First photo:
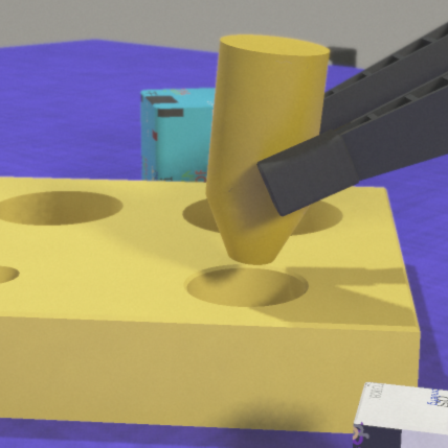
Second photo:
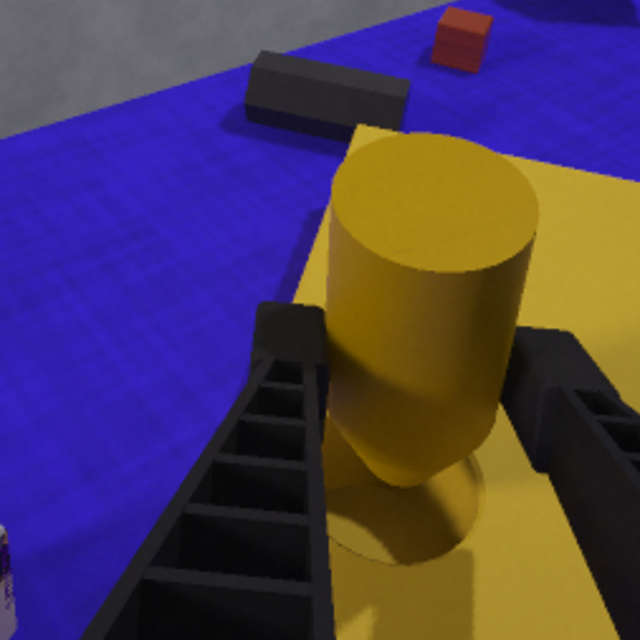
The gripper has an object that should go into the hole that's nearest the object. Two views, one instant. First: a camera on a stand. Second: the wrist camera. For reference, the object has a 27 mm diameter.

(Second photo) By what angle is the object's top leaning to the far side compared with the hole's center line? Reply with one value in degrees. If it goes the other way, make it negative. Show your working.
Tip at (400, 451)
50 mm back along its center line: (429, 227)
If it were straight, that would be at (452, 209)
The difference has a component of 21.6 px to the near side
At about 4.41 px/mm, that's 21.6 / 4.41 = 4.9 mm
Its top leans asin(4.9 / 50) = 6° that way, so its tip points to the far side
Answer: -6

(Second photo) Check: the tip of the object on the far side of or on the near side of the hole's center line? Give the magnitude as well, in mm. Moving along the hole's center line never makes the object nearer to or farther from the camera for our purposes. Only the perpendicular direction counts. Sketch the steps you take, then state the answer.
The second photo: tip at (400, 451), hole at (388, 473)
The first photo: tip at (251, 255), hole at (246, 284)
Let g be the gap along the axis, d the offset away from the second photo's camera, and s the offset to the right in the second photo
s ≈ 1.2 mm
In the second photo it looks 3.7 mm out along the axis: 0.62 g + 0.78 d = 3.7
In the first photo it looks 7.3 mm out along the axis: 0.94 g + 0.03 d + 0.34 s = 7.3
Solving: g = 7.4 mm, d = -1.1 mm
Answer: near side, 1.1 mm

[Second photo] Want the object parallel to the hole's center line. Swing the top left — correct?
no
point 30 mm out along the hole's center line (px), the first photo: (247, 172)
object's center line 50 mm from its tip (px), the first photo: (272, 67)
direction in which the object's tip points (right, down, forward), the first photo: [-0.10, 0.95, 0.28]
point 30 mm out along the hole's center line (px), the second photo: (415, 344)
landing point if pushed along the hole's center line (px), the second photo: (394, 481)
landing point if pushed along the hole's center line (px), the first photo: (251, 282)

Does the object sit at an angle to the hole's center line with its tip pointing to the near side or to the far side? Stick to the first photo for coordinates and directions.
far side

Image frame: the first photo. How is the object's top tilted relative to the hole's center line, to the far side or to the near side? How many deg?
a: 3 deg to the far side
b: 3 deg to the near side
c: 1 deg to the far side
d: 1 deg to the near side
b
